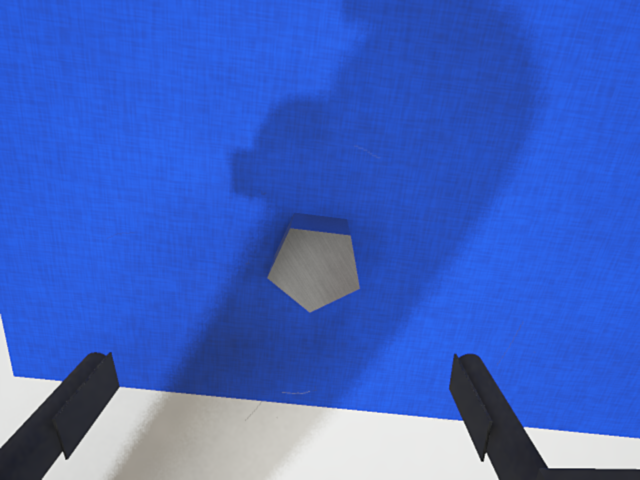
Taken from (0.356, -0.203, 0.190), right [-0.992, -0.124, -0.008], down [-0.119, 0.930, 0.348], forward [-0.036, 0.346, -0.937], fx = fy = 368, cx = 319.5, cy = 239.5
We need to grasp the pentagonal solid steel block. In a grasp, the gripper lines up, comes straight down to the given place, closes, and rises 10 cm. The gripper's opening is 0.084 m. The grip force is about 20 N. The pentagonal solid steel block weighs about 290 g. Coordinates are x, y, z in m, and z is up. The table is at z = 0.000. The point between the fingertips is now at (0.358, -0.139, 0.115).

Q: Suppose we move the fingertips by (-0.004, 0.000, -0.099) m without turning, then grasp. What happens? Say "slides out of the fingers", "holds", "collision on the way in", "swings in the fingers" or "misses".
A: holds

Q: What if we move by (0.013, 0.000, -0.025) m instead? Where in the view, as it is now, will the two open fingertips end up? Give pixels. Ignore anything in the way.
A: (117, 311) and (385, 311)

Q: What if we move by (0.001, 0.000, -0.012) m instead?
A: (136, 341) and (435, 342)
